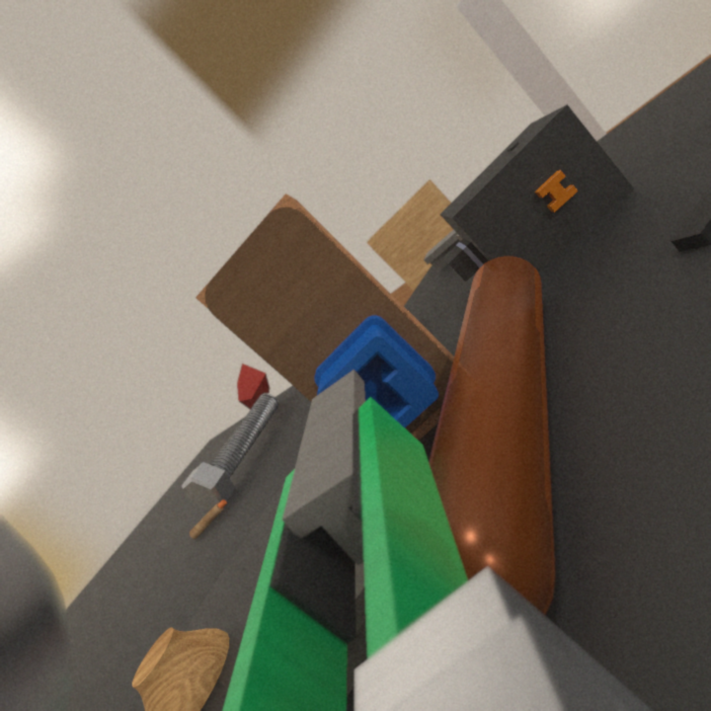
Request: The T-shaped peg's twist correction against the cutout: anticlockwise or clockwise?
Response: The twist correction is anticlockwise.

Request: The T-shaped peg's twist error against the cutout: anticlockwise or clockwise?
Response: The twist error is clockwise.

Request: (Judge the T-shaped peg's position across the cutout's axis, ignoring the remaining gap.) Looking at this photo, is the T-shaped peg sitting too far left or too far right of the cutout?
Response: It's sitting too far left.

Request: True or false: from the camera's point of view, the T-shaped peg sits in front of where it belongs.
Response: False

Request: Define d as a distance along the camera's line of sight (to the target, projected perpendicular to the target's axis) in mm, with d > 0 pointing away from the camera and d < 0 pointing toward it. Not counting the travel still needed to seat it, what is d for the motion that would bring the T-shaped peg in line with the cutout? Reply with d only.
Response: -2
